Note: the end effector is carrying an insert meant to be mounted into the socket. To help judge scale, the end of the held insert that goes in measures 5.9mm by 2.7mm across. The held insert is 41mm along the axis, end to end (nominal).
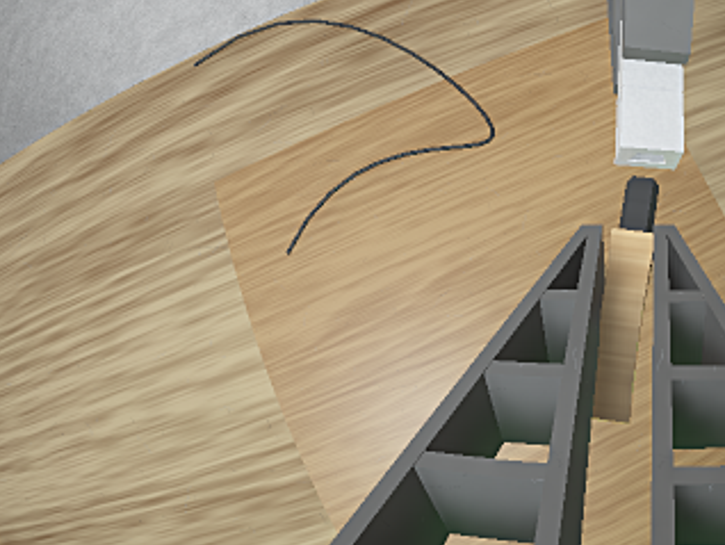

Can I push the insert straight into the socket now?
Not yet. Tilt the insert's tail end 7° right and 3° to the far side, pivoting on its tip. Turn it 11° clockwise, as seen from its tail end. Shift the insert 0.9 mm right and 4.3 mm to the near side. Then push it straight in.
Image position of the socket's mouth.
[648, 158]
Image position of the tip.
[642, 180]
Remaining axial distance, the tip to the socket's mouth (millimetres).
2.2 mm
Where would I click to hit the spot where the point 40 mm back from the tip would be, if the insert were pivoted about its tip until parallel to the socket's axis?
[640, 415]
